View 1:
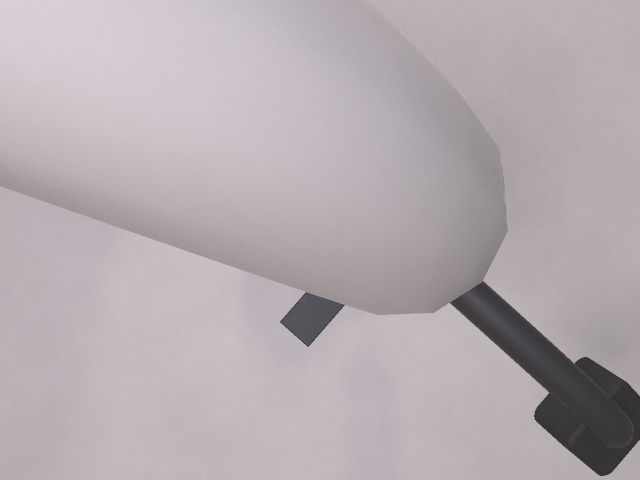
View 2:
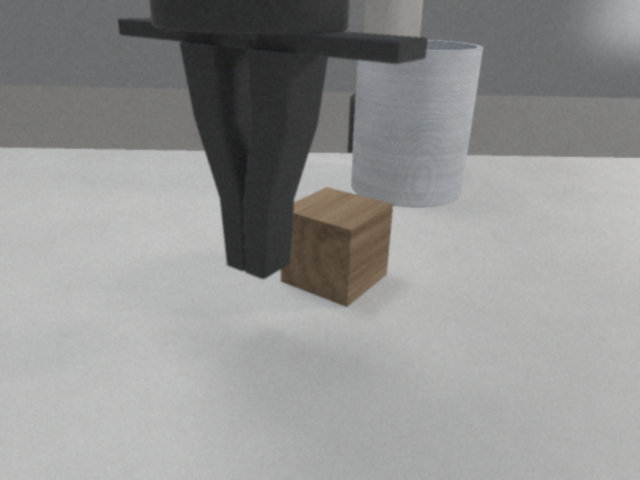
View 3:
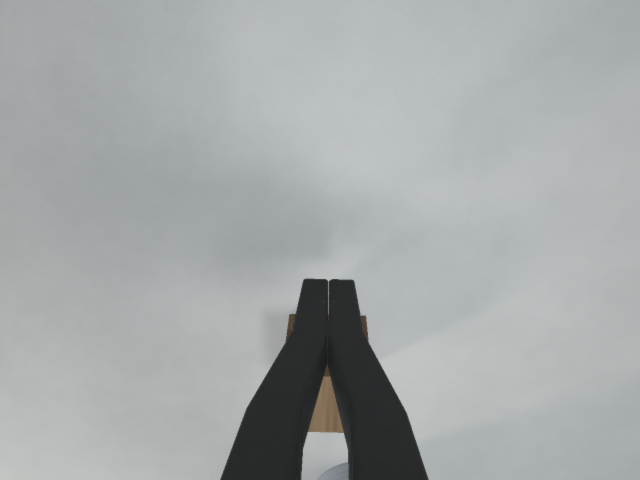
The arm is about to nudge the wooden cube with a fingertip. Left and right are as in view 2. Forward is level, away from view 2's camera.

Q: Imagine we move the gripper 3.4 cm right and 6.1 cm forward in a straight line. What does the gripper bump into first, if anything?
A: The wooden cube
